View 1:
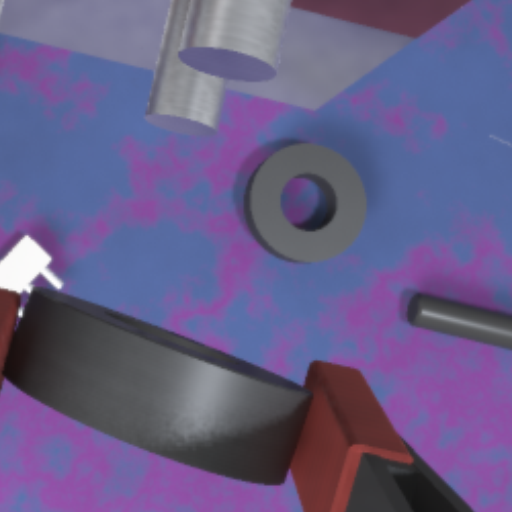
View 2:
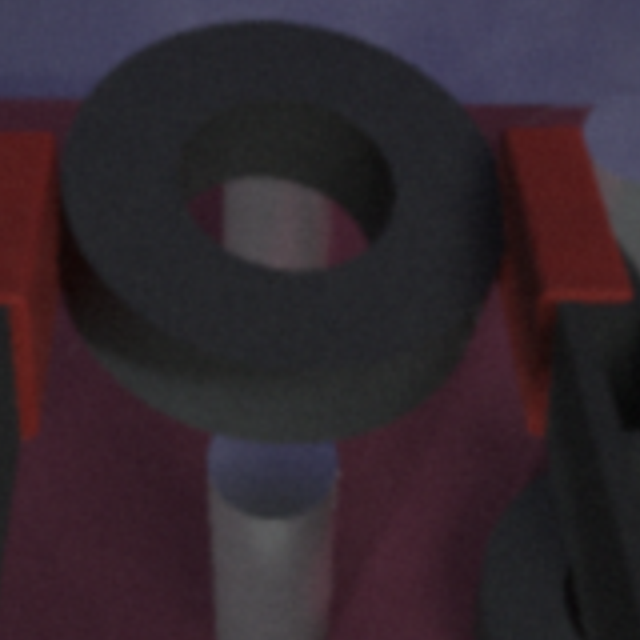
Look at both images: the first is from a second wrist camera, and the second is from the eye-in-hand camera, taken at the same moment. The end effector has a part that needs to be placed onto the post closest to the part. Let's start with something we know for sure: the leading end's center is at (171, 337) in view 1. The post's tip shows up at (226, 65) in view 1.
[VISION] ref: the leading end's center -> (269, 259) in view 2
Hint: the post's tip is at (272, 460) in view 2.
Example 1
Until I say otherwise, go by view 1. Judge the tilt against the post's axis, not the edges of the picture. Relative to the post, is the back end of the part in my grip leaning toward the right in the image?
No
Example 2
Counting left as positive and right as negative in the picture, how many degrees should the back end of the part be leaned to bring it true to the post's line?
-8°
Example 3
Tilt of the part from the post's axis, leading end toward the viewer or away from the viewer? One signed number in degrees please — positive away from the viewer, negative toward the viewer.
-2
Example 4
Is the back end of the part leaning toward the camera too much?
No
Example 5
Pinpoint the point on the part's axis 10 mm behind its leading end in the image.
(147, 404)
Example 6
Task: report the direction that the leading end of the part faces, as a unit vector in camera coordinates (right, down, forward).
[0.35, -0.93, 0.14]
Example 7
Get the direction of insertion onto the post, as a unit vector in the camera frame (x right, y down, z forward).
[0.22, -0.96, 0.19]
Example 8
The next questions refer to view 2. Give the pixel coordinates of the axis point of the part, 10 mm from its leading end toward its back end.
(283, 196)
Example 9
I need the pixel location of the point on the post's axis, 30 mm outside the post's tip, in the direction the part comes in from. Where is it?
(273, 322)
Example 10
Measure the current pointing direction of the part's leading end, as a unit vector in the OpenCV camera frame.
[-0.12, 0.69, 0.71]
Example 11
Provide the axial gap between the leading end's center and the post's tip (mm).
42 mm
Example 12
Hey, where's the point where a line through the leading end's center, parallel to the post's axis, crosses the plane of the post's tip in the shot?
(269, 460)
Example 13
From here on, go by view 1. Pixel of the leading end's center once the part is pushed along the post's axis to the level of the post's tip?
(229, 65)
